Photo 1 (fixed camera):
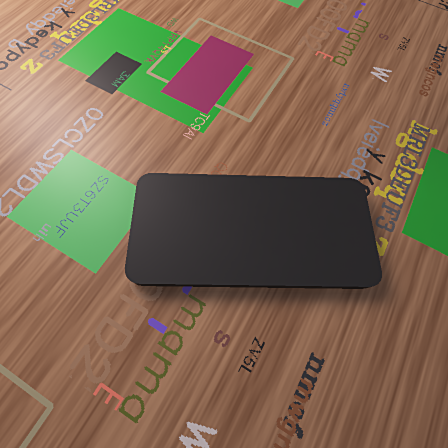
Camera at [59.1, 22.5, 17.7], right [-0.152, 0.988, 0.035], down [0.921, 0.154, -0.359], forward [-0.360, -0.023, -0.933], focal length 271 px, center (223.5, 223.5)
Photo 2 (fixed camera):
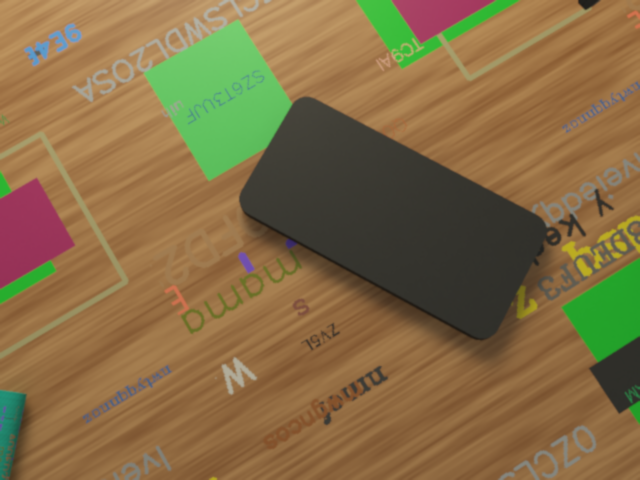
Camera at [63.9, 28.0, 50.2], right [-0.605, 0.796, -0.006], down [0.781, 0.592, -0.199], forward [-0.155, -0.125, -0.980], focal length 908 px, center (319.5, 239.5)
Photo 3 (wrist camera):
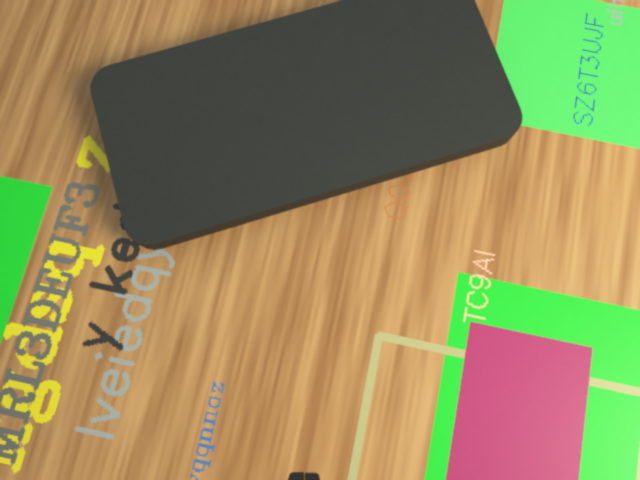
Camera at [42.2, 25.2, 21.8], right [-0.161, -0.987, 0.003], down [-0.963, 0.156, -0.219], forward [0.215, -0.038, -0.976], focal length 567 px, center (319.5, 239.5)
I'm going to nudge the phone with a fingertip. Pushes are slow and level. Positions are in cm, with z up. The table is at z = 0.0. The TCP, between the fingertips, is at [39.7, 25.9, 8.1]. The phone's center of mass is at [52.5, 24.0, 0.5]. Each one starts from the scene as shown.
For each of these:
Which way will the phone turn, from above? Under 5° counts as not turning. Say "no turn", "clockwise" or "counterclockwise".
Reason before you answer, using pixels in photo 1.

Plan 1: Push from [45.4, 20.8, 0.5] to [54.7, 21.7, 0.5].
Center of mass: [252, 228]
Path: [222, 137] to [212, 254]
Looking along the push, its line passes 2.6 cm right of the center of mass.
Pushing on the right turns it counterclockwise.
Answer: counterclockwise

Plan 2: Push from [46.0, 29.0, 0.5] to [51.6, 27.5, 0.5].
Center of mass: [252, 228]
Path: [327, 159] to [304, 224]
Looking along the push, its line passes 3.1 cm left of the center of mass.
Pushing on the left turns it clockwise.
Answer: clockwise

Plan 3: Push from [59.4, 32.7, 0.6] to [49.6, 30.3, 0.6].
Center of mass: [252, 228]
Path: [388, 362] to [345, 203]
Looking along the push, its line passes 6.8 cm right of the center of mass.
Pushing on the right turns it counterclockwise.
Answer: counterclockwise

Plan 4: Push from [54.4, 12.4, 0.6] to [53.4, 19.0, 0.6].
Center of mass: [252, 228]
Path: [75, 227] to [176, 229]
Looking along the push, its line passes 0.2 cm right of the center of mass.
That leaves almost no lever to turn it.
Answer: no turn

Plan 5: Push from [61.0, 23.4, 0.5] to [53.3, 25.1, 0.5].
Center of mass: [252, 228]
Path: [223, 366] to [266, 241]
Looking along the push, its line passes 1.2 cm right of the center of mass.
Pushing on the right turns it counterclockwise.
Answer: counterclockwise
